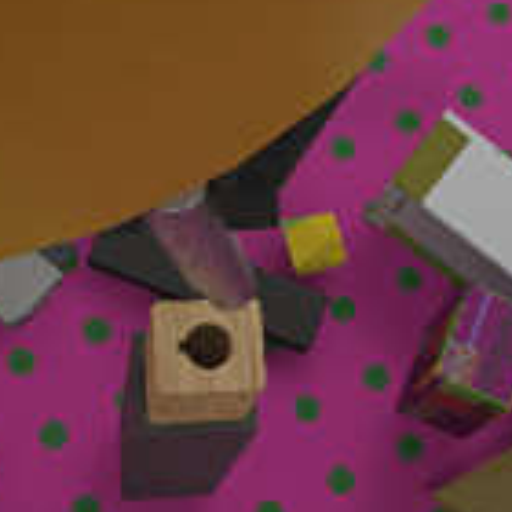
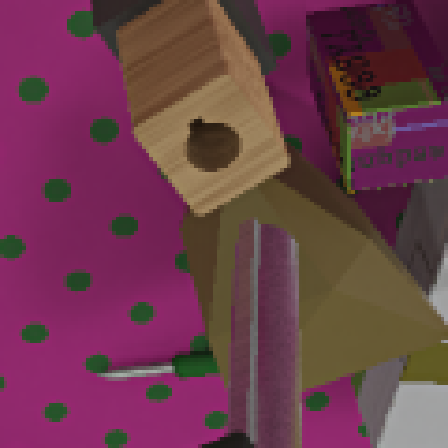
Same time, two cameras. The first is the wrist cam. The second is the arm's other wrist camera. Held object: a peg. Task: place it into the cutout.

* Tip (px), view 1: (229, 286)
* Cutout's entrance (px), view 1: (208, 345)
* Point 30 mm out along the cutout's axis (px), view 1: (224, 304)
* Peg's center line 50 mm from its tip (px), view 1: (197, 222)
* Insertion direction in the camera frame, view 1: [-0.18, 0.28, 0.94]
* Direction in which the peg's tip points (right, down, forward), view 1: [0.00, 0.18, 0.98]
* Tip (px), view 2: (266, 251)
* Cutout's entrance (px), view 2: (212, 147)
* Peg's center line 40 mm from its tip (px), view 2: (264, 425)
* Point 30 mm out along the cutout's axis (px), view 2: (242, 264)
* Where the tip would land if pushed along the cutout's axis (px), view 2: (236, 141)
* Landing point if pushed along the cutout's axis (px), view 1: (214, 327)
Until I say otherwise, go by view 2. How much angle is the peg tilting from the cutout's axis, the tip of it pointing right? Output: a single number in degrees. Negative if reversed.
8
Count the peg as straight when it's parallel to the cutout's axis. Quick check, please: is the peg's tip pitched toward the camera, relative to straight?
No
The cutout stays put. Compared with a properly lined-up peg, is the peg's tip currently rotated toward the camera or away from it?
The tip is rotated 9° away from the camera.
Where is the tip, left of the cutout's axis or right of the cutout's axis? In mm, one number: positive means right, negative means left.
3.7
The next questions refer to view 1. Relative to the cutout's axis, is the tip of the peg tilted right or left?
Right
